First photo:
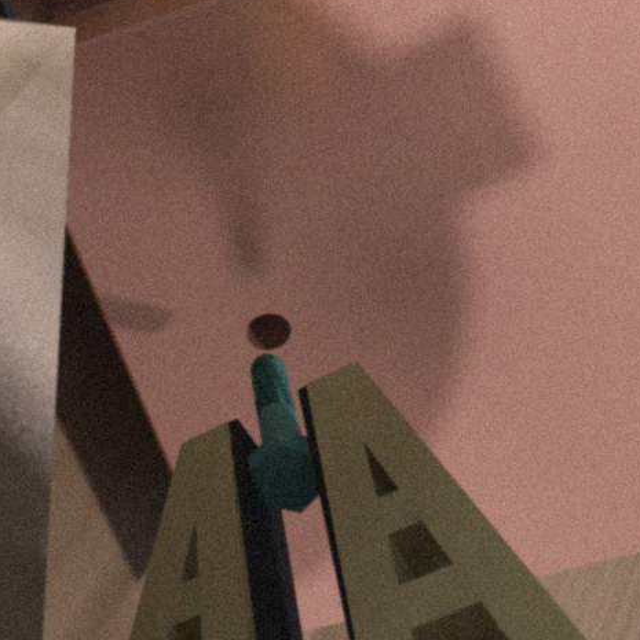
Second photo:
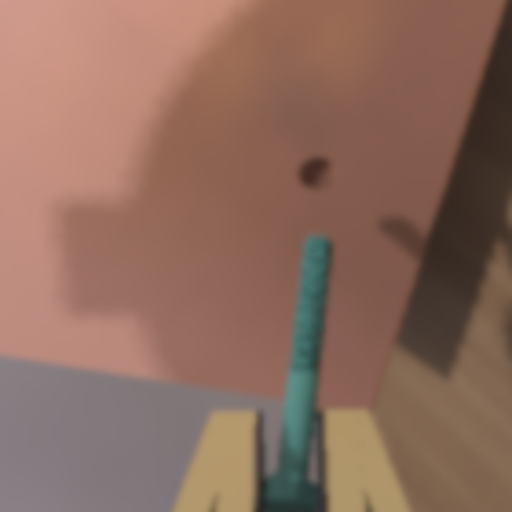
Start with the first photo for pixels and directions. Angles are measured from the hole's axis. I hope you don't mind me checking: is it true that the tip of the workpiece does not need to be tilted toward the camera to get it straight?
No
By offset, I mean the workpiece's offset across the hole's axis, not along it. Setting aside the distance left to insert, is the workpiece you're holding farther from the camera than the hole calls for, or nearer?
Nearer
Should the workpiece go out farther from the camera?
Yes
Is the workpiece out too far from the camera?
No
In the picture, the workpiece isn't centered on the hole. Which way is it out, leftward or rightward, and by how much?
Leftward, 0.7 mm
